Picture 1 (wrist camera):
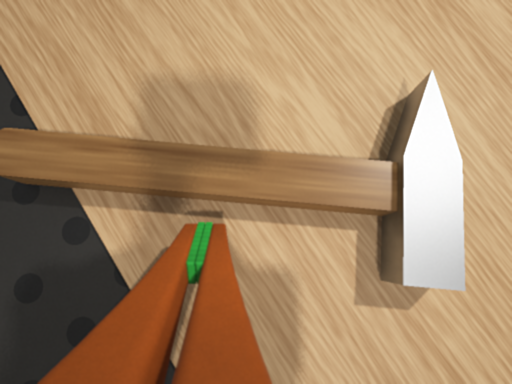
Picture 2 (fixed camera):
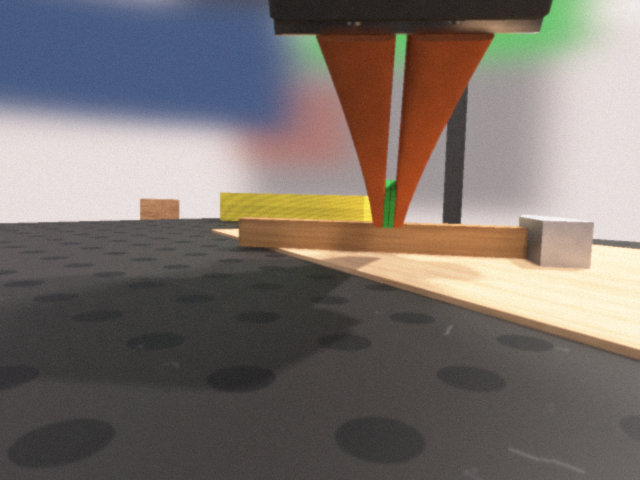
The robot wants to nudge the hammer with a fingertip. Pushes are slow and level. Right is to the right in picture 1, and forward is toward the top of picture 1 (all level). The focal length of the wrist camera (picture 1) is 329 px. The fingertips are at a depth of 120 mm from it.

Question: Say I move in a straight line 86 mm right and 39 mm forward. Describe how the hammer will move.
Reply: It slides, and turns clockwise by about 65° (seen from above).
